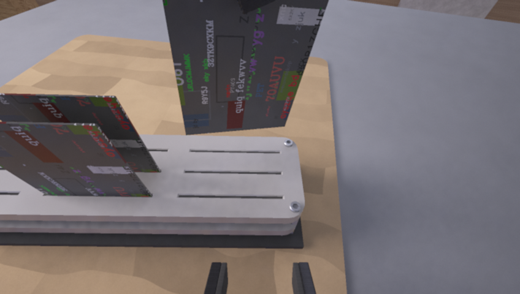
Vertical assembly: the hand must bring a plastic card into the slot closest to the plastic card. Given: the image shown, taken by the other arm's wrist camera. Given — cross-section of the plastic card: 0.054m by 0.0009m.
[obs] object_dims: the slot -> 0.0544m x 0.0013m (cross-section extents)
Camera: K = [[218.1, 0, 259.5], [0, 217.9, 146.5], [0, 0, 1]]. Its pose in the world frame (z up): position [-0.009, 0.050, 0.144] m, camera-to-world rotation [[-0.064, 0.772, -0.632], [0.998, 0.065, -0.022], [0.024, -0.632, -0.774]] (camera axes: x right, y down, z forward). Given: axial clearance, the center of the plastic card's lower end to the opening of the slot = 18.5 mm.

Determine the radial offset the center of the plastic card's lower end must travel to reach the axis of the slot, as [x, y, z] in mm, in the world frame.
[0.1, -2.7, 0.0]
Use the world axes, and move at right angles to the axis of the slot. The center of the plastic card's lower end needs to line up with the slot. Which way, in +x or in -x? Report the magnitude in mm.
+x, 0.1 mm
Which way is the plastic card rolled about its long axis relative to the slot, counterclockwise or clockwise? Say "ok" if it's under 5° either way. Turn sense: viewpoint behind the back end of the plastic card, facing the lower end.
counterclockwise
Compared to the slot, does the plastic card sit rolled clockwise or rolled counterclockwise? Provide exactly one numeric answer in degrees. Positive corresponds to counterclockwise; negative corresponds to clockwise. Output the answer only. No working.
+15
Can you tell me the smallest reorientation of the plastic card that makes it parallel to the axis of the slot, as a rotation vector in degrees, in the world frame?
[7, -1, 0]
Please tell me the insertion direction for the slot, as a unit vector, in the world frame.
[0.00, 0.00, -1.00]
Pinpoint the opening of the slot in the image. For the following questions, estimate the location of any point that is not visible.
(235, 151)
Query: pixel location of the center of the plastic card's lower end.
(238, 130)
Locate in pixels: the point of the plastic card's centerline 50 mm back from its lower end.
(248, 38)
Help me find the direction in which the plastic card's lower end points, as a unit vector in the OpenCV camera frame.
[-0.15, 0.61, 0.78]
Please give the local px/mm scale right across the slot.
1.7
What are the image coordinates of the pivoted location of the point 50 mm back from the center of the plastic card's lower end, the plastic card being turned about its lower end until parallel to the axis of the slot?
(230, 35)
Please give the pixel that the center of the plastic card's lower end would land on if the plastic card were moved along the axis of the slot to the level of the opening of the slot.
(239, 151)
